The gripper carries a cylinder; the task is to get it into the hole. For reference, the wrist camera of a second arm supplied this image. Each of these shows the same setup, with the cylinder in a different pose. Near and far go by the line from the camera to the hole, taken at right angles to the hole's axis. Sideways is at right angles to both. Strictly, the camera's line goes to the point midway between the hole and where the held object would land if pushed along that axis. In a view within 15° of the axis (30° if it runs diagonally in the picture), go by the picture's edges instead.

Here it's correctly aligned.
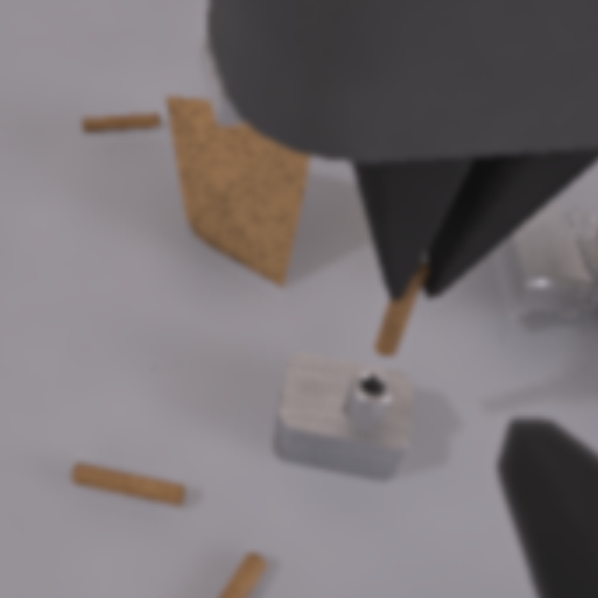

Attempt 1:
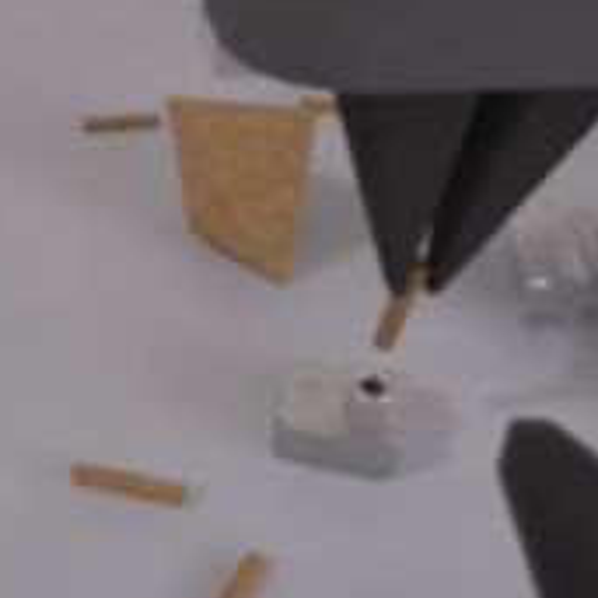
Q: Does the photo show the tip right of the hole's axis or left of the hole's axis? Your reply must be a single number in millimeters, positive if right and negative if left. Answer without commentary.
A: -1.2
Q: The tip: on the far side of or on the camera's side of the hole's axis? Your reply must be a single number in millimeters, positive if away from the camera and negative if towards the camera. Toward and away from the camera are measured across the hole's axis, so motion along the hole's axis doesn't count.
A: -0.8
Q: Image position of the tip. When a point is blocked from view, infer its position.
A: (382, 343)
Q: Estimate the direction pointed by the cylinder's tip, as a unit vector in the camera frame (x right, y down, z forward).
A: [-0.10, 0.63, 0.77]

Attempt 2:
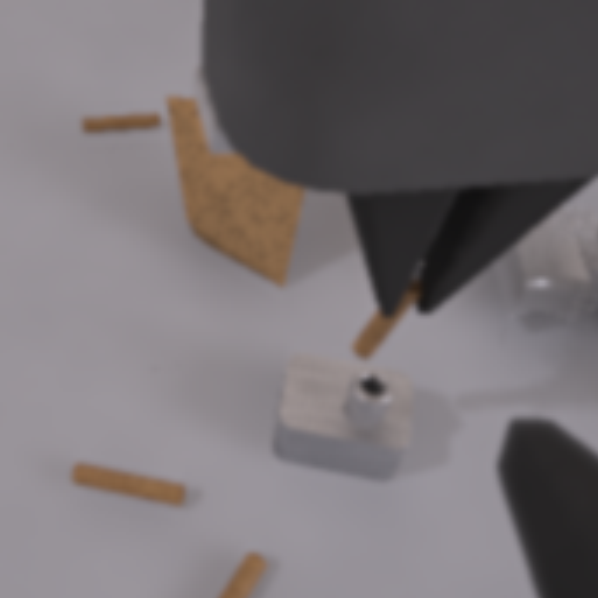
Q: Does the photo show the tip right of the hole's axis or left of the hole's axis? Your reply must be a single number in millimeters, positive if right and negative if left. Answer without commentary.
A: -6.0
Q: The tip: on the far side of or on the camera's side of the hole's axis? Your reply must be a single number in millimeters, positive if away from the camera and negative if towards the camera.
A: 0.6
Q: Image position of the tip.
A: (362, 350)
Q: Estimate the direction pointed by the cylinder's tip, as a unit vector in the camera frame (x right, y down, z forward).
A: [-0.22, 0.54, 0.81]

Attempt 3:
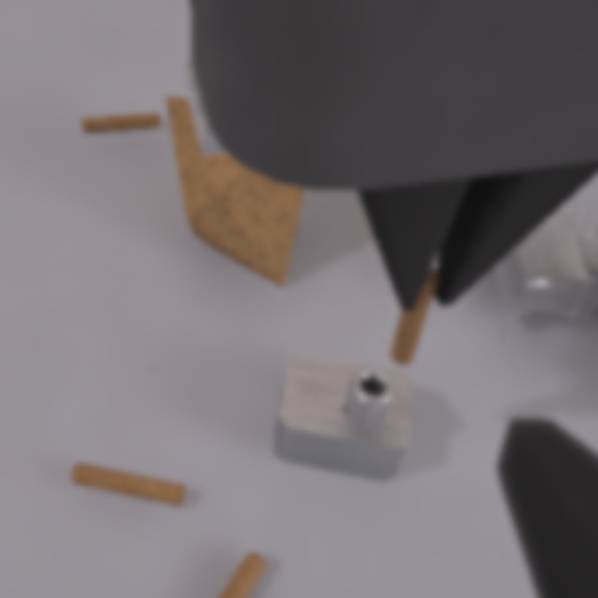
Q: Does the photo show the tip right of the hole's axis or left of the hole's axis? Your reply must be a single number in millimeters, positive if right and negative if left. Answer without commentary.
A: 4.8
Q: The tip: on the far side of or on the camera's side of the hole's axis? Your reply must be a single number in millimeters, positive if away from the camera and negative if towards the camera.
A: -2.8
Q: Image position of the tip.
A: (401, 357)
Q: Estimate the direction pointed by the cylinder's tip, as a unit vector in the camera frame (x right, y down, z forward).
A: [0.00, 0.66, 0.76]

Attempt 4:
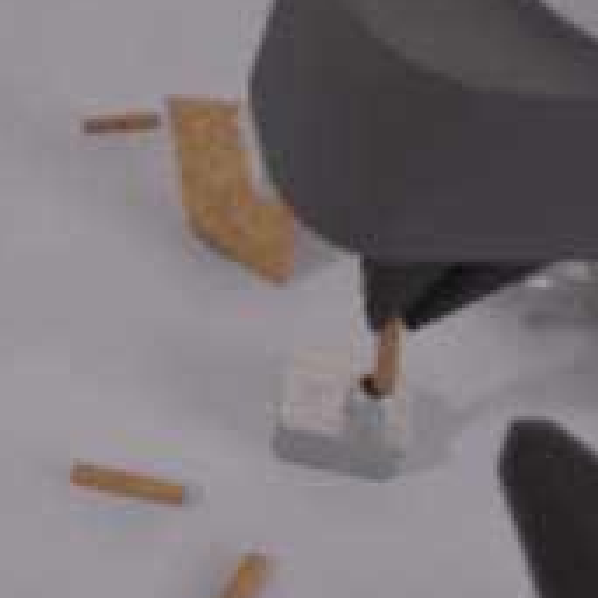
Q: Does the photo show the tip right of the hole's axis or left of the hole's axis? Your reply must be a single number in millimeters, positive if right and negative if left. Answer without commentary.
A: 3.5
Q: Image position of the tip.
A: (385, 385)
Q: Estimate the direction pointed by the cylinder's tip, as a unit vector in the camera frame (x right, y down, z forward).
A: [0.10, 0.77, 0.63]
